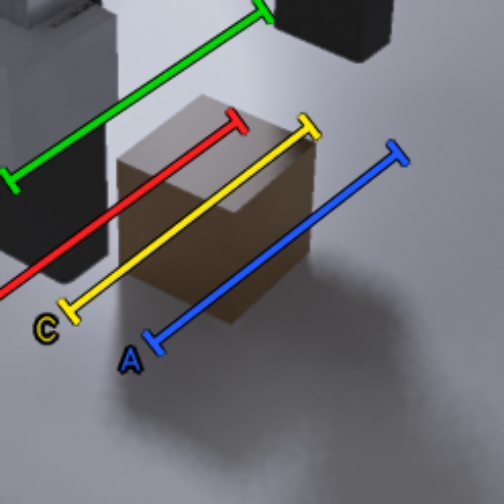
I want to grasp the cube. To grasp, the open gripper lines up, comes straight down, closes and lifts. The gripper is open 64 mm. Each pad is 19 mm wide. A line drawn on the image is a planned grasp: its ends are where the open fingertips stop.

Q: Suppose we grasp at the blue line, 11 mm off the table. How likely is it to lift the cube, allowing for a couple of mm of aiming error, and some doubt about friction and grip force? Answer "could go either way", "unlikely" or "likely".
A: likely
